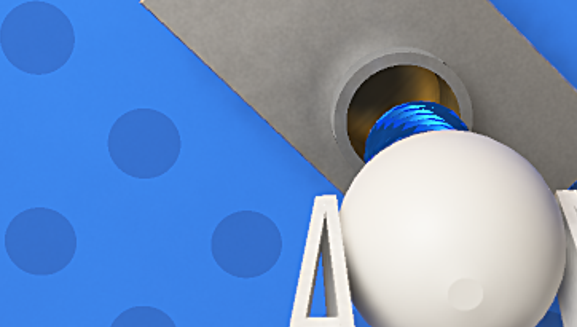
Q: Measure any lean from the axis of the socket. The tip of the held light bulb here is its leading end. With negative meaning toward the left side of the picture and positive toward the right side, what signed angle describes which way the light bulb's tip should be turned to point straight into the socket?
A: -3.6°
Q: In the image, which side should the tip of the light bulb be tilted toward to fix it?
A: Left
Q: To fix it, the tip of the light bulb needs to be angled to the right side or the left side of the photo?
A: It needs to be angled to the left side.
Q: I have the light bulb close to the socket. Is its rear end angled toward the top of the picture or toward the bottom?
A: Bottom
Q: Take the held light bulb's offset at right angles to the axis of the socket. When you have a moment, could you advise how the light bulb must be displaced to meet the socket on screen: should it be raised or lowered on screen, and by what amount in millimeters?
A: Raised, 2.7 mm
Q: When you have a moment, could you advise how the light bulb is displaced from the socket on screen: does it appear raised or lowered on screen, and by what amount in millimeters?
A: Lowered, 2.7 mm
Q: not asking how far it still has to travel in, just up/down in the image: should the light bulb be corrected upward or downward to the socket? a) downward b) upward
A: b
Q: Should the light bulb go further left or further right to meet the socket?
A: left
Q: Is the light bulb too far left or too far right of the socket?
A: right
